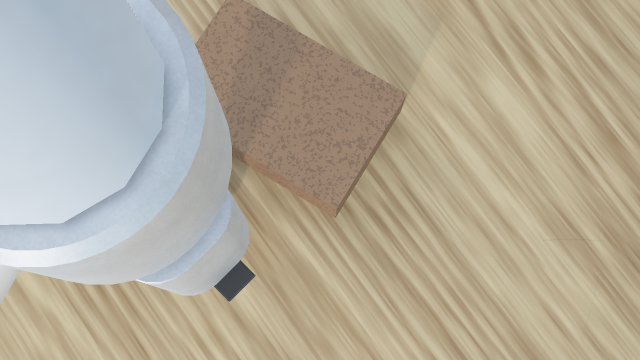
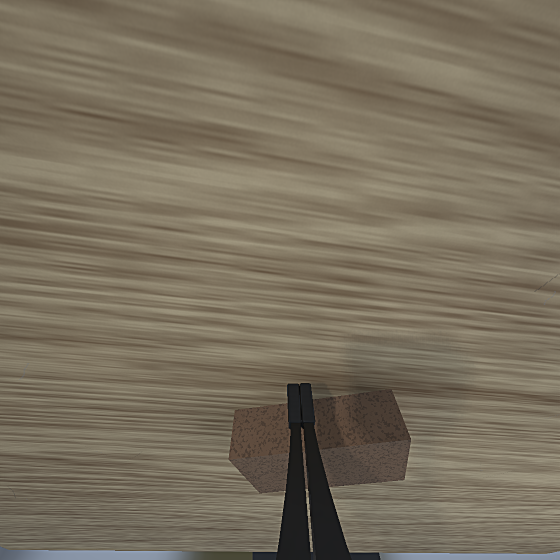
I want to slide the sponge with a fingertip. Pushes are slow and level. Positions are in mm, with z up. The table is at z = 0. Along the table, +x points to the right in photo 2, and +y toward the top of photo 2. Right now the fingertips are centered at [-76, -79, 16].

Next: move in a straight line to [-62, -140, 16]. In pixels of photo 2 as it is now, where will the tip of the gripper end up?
[316, 441]

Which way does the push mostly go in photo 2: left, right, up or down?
down

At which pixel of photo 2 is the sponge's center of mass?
[320, 445]

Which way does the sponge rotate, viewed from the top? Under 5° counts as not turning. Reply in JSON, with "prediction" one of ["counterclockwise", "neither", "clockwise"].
{"prediction": "neither"}

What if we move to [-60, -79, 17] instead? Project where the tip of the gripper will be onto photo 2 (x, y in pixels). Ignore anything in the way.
[332, 387]

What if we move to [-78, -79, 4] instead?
[292, 364]
